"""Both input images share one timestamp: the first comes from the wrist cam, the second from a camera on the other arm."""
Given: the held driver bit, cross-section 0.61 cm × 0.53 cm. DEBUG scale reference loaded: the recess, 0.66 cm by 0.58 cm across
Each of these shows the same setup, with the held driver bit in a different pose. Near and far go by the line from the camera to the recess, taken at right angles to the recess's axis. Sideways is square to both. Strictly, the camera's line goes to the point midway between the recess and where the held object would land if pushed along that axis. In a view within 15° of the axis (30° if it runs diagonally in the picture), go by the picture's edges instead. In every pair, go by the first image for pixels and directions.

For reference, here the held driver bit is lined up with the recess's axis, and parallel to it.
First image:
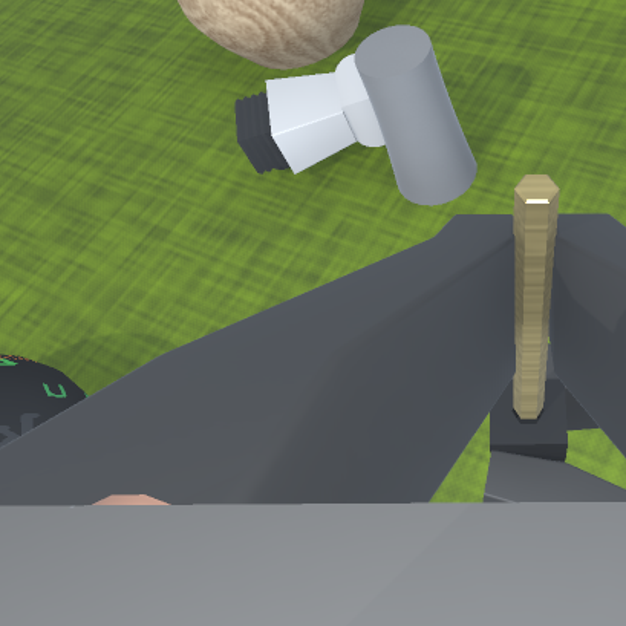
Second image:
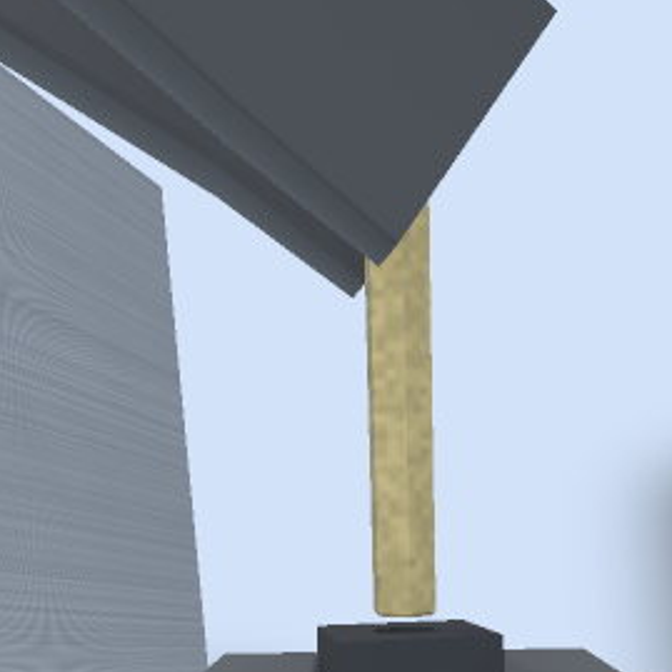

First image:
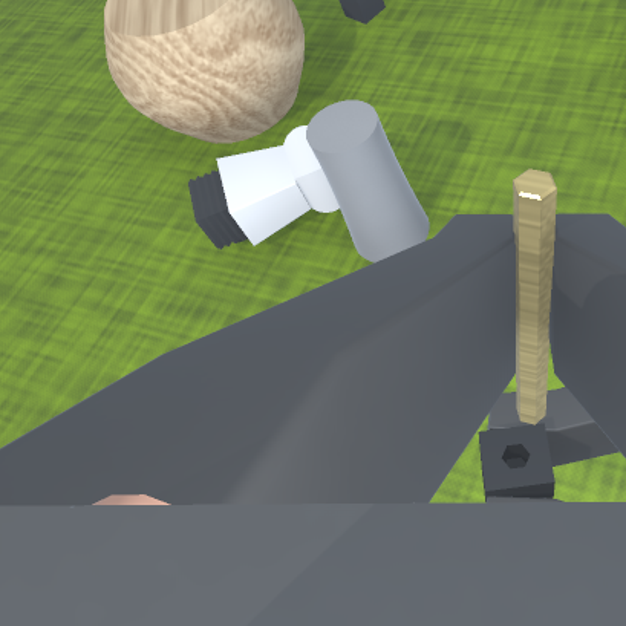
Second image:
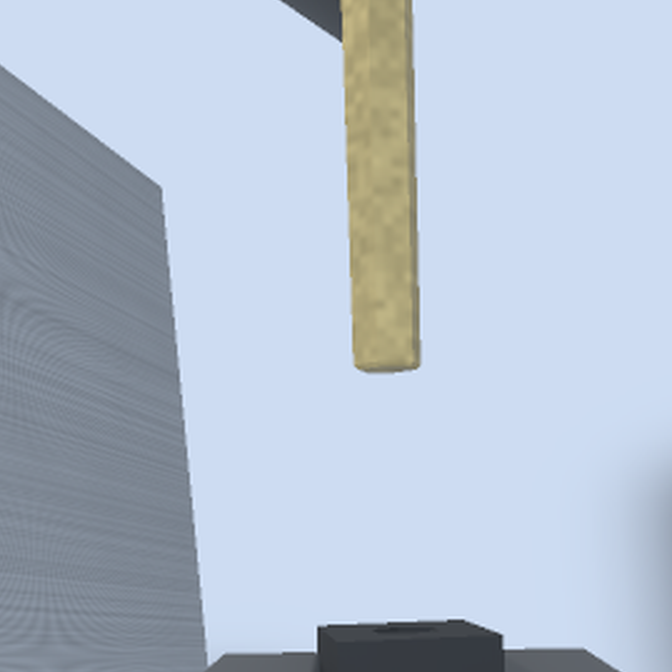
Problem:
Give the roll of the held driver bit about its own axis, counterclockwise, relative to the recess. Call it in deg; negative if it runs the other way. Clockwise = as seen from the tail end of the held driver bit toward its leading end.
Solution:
-24

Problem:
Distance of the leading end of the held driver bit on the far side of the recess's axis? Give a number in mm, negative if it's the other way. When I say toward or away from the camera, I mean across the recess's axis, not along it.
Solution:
-1

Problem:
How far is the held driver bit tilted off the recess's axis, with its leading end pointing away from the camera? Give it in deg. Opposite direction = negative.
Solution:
0

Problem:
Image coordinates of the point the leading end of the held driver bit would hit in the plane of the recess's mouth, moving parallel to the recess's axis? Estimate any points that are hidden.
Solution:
(529,460)

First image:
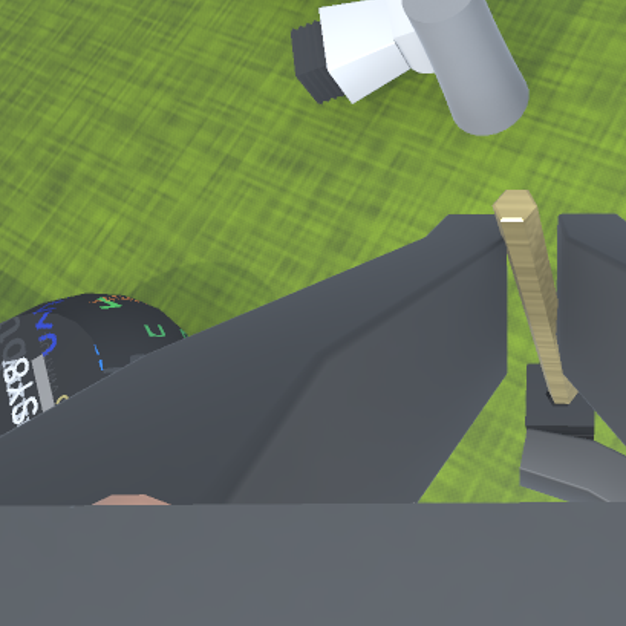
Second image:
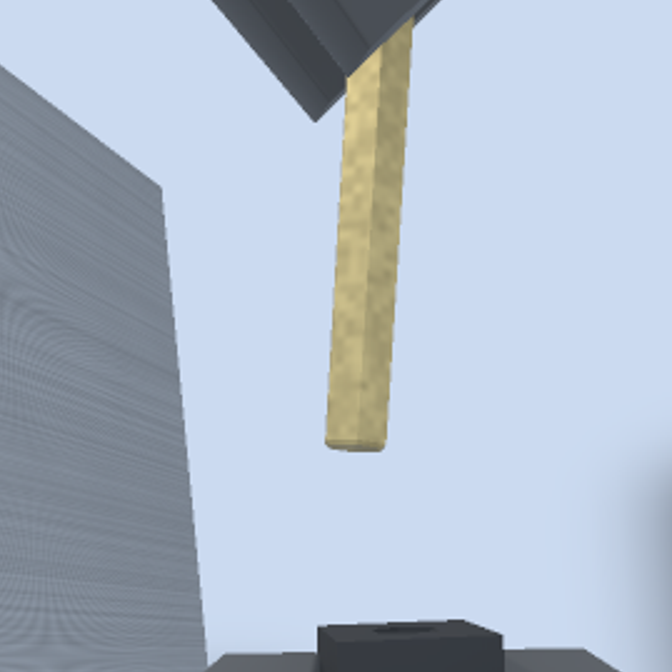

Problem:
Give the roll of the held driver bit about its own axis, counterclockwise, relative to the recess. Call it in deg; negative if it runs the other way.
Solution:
-5

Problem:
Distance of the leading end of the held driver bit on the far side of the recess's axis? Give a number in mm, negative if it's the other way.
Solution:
-4

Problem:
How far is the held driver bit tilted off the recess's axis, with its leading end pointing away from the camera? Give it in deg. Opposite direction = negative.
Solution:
-6

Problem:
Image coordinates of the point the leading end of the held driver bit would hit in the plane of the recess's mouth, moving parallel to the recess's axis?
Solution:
(565,412)

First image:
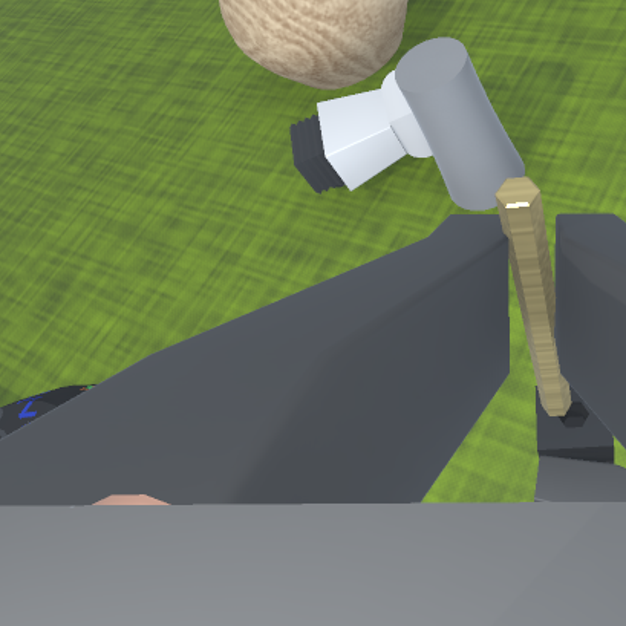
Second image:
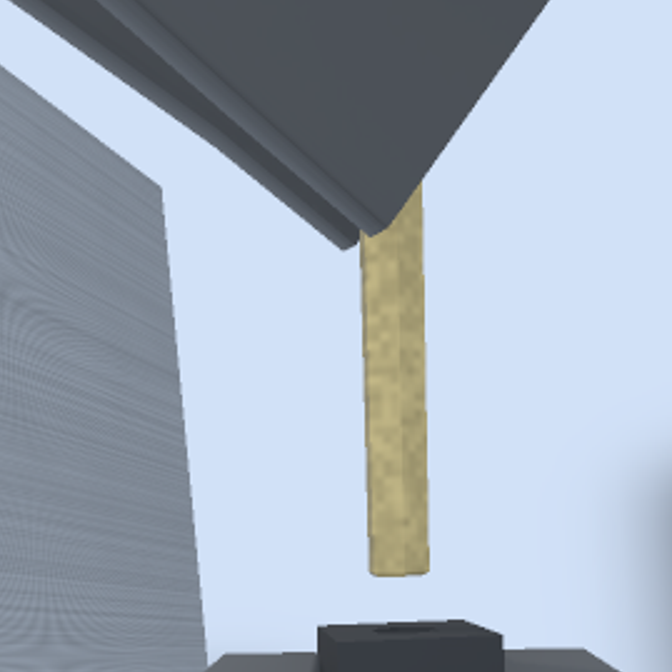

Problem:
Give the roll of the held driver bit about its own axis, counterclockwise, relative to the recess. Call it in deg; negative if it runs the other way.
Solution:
0

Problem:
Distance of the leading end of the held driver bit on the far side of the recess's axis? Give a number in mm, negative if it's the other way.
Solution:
0

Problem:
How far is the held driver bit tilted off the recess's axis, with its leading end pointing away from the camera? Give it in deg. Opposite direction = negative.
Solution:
0

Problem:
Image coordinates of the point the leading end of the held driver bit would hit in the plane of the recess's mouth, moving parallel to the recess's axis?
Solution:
(558,415)

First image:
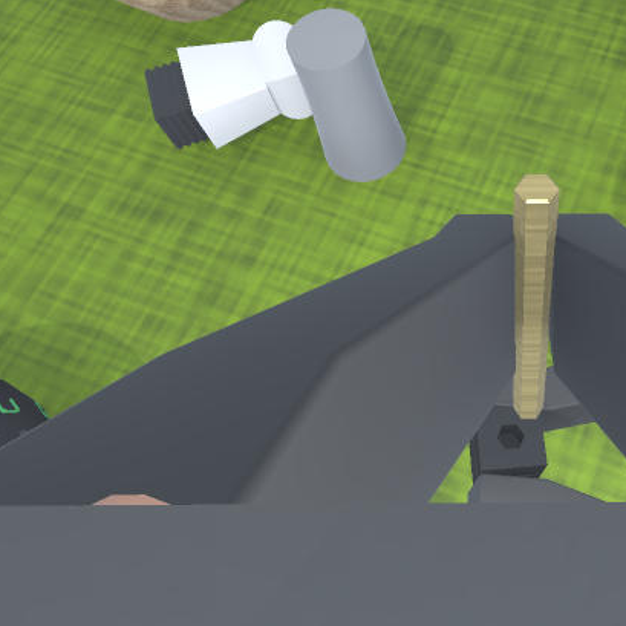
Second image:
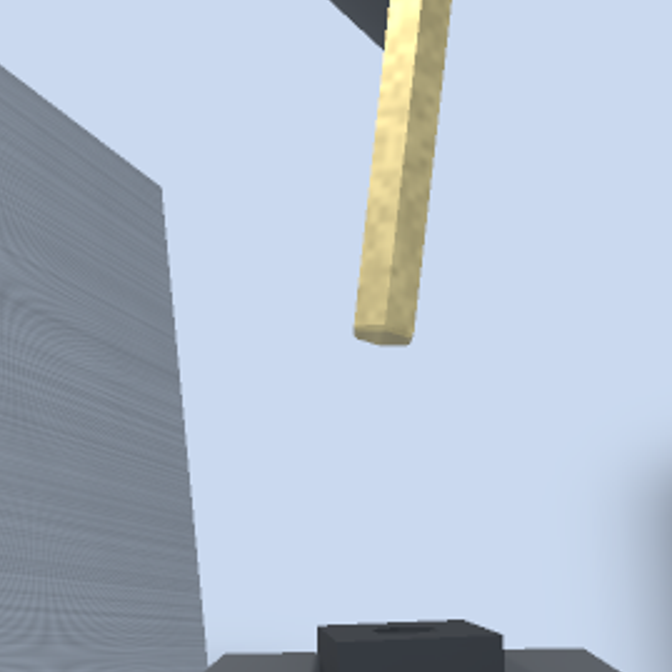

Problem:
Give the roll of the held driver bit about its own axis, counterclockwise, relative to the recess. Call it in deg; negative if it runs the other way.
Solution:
-7

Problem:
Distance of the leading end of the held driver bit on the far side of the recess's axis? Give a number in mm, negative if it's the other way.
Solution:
-1

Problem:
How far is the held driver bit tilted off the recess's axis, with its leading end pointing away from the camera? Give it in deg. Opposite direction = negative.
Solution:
-5

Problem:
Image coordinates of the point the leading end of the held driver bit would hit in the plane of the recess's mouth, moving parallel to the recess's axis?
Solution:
(512,442)

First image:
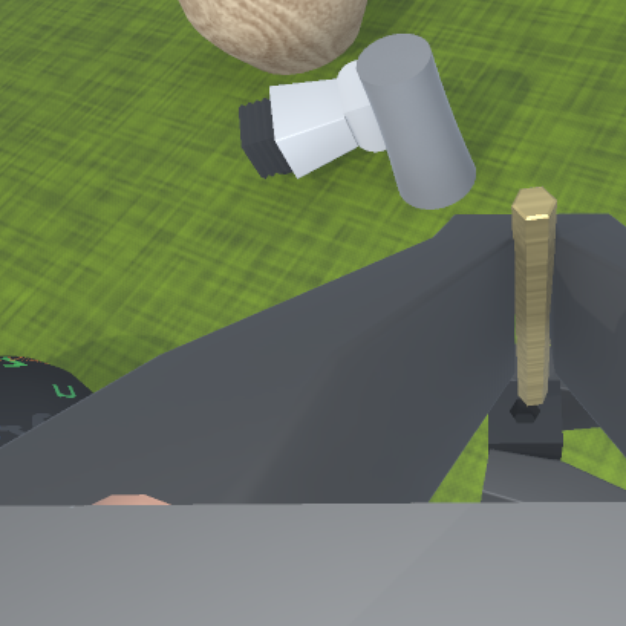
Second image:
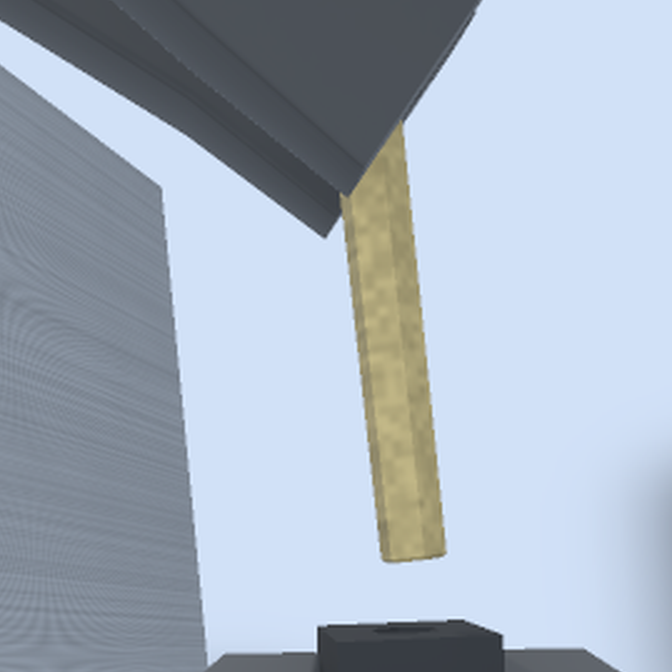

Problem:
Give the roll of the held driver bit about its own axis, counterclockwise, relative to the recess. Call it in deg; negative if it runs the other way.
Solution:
8

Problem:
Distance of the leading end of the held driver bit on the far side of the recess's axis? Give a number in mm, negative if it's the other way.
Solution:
1

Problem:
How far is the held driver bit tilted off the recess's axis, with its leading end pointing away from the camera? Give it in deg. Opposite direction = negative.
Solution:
5

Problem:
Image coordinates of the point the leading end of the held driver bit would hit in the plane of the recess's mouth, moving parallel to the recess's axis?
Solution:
(532,408)
